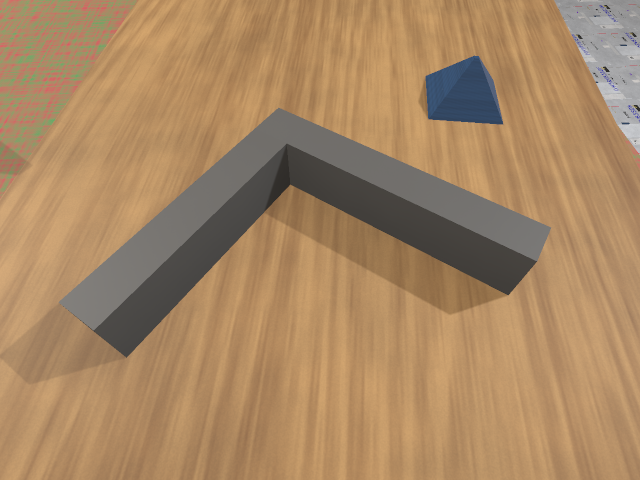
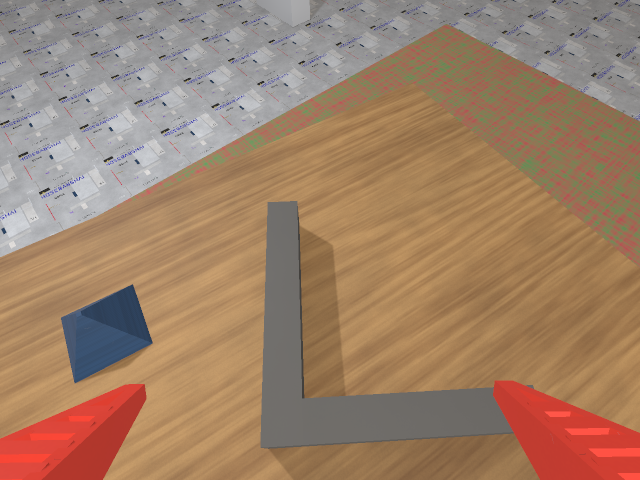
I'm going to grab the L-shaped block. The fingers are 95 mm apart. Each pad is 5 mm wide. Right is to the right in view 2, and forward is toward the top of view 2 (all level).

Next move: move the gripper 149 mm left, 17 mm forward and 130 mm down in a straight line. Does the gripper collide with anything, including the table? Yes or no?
No
